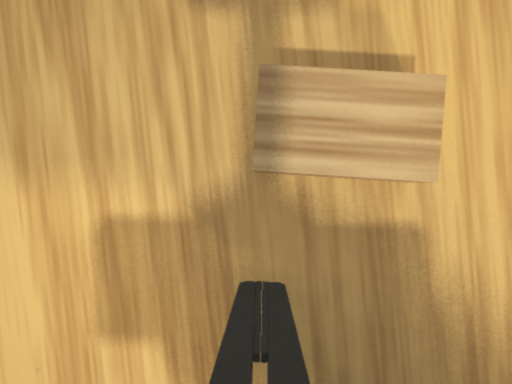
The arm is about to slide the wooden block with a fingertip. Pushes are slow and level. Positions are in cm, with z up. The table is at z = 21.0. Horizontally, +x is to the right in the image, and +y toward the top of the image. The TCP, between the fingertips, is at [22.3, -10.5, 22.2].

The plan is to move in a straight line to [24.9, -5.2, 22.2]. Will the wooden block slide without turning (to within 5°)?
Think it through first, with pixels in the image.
The push goes from [262, 285] to [328, 152].
In the image, it goes mostly up.
The center of mass is at [339, 129].
The push's line passes through the center of mass.
Pushing up, through the center of mass, slides it with almost no turn.
Answer: Yes.
